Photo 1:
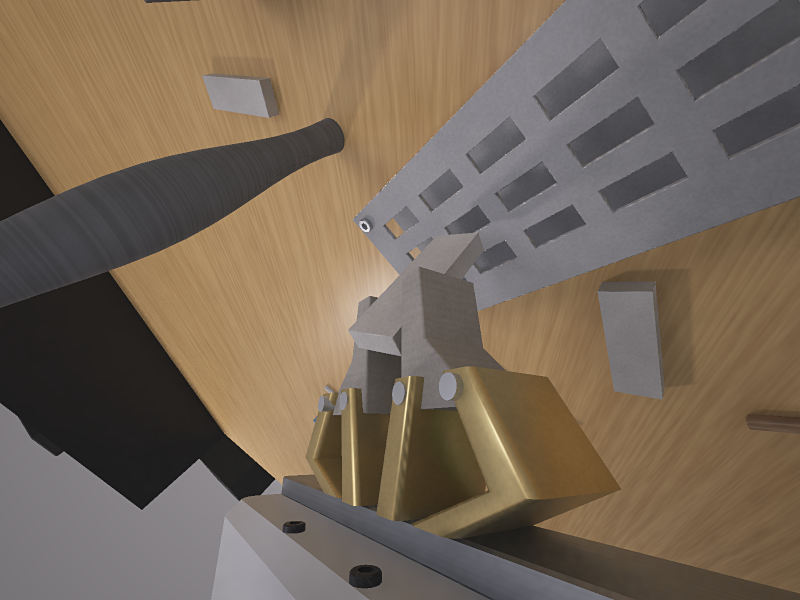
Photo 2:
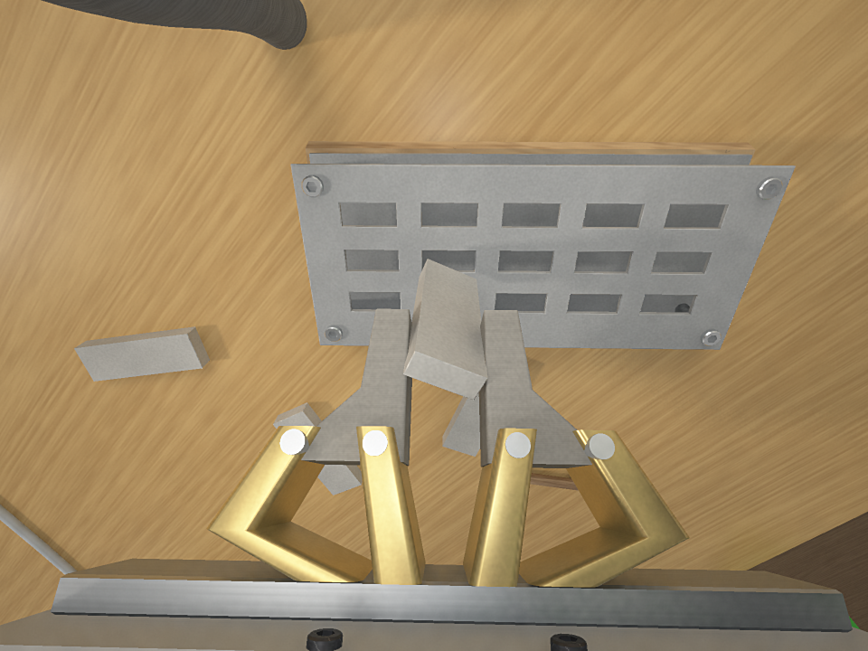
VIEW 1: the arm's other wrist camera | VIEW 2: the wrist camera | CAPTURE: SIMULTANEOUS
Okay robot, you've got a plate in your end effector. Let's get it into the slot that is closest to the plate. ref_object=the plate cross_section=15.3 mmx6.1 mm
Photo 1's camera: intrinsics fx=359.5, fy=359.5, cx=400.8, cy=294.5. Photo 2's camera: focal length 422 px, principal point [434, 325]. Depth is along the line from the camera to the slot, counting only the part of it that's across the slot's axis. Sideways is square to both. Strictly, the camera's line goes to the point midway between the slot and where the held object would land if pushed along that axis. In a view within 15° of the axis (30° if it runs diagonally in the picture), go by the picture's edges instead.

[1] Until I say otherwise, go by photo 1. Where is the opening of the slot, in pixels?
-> [466, 225]

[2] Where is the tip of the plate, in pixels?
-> [459, 242]

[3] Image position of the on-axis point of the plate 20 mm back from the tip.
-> [428, 279]

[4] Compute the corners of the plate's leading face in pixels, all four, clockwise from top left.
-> [436, 235], [478, 232], [484, 249], [442, 251]

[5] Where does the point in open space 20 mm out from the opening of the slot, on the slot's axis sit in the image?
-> [437, 259]

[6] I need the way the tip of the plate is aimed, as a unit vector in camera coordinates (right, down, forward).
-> [0.54, -0.61, 0.58]

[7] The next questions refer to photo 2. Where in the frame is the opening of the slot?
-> [448, 261]

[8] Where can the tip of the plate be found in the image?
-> [447, 277]

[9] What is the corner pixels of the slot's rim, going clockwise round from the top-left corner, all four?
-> [421, 250], [475, 251], [474, 272], [422, 272]

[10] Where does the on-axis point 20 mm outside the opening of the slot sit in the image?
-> [449, 290]

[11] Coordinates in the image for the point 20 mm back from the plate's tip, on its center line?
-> [446, 311]

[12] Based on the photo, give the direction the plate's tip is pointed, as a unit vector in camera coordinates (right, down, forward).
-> [0.04, -0.51, 0.86]

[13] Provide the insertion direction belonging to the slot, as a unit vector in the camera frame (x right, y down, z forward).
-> [0.02, -0.51, 0.86]

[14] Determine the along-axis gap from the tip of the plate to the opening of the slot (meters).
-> 0.007

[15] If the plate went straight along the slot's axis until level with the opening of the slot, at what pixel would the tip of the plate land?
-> [447, 267]

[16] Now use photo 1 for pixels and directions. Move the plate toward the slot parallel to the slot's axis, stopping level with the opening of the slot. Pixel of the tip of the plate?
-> [469, 230]

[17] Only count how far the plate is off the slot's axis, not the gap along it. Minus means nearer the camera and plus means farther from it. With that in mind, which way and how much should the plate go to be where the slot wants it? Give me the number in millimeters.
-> -1 mm

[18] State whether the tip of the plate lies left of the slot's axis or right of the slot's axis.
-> right

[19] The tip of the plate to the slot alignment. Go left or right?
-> left

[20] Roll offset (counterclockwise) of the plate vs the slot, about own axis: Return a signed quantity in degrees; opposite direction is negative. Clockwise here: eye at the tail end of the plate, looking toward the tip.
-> -23

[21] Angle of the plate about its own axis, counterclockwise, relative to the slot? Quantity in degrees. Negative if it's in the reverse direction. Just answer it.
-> -23

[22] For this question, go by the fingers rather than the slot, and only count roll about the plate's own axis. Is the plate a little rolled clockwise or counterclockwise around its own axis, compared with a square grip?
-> clockwise

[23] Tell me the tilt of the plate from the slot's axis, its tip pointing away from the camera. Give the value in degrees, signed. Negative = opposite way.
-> -1
